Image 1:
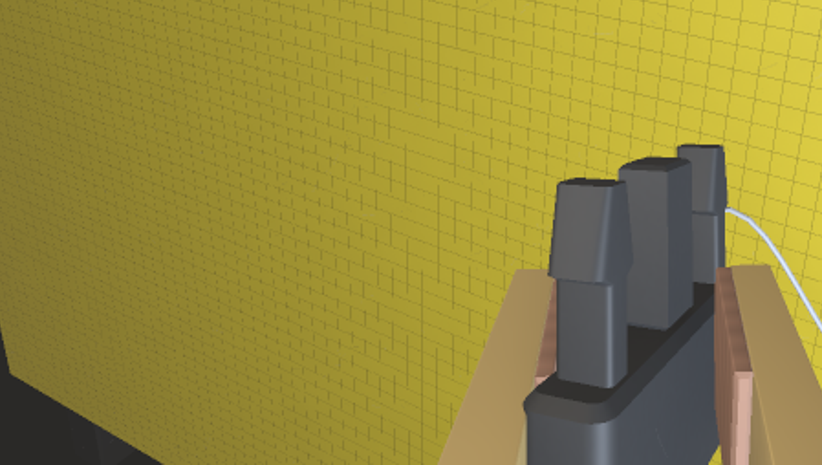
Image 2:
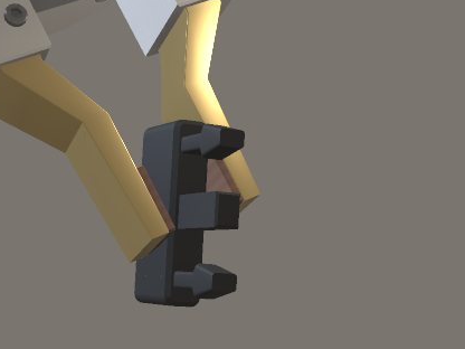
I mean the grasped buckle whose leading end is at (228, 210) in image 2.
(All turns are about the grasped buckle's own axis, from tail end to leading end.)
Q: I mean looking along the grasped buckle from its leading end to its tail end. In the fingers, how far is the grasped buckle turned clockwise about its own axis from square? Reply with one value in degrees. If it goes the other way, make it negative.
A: 24.5

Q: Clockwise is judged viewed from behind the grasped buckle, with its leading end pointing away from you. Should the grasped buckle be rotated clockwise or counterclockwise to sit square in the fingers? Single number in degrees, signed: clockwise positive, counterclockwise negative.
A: 24.5
